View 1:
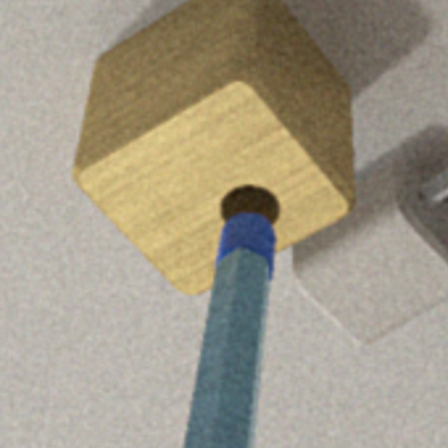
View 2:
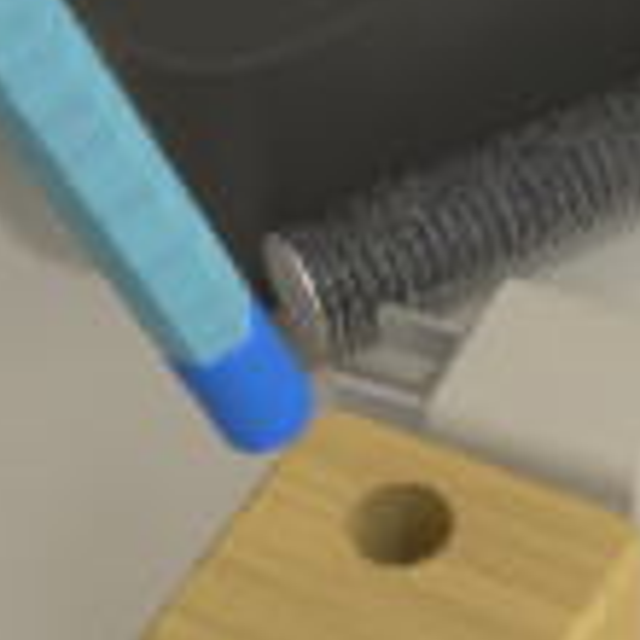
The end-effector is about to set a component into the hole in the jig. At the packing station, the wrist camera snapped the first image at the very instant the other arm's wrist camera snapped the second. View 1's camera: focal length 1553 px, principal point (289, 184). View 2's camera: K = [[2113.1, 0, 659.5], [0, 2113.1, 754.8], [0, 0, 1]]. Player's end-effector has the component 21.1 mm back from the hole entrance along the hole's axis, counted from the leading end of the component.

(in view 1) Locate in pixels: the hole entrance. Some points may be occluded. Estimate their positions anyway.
(250, 209)
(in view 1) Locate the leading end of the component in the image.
(248, 236)
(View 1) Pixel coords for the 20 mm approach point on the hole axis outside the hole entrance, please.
(246, 280)
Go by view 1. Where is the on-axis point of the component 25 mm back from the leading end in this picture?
(239, 303)
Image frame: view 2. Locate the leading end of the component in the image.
(269, 416)
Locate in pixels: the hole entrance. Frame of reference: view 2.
(400, 524)
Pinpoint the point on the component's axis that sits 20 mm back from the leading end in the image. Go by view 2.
(178, 283)
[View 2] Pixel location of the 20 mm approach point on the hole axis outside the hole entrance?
(375, 387)
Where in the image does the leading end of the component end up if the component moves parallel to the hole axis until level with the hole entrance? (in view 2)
(305, 559)
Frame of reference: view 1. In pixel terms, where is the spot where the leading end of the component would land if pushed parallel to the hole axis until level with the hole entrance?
(252, 163)
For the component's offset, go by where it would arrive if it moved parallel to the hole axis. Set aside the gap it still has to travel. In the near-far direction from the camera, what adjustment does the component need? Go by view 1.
Move it farther from the camera.
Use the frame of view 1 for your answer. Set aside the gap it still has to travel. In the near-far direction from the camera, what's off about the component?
It's too near the camera.
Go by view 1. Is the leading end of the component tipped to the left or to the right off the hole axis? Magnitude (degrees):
2° right
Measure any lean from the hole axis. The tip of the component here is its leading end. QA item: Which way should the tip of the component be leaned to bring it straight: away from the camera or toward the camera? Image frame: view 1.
The tip should be leaned 14° toward the camera.
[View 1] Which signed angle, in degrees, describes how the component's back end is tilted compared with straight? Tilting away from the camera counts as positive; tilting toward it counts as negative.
-14°
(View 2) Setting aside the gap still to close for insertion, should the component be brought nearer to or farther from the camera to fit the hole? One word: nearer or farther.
farther
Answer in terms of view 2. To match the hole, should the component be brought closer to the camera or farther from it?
Farther
